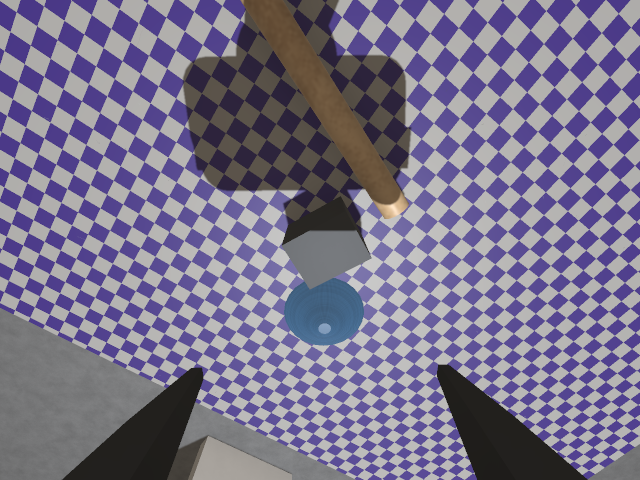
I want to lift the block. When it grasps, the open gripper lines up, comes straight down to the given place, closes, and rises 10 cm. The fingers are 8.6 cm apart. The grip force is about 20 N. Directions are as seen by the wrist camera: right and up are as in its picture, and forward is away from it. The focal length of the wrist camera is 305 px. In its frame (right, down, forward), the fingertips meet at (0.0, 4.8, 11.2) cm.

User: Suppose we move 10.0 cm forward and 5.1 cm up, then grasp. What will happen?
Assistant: It's held firmly, and lifts cleanly.

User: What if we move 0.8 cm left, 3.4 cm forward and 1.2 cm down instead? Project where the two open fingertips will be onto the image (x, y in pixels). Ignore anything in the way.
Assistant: (212, 367) and (392, 365)

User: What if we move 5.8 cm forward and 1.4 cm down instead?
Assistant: (242, 352) and (396, 350)

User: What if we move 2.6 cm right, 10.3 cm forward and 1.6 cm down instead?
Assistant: (296, 331) and (418, 330)
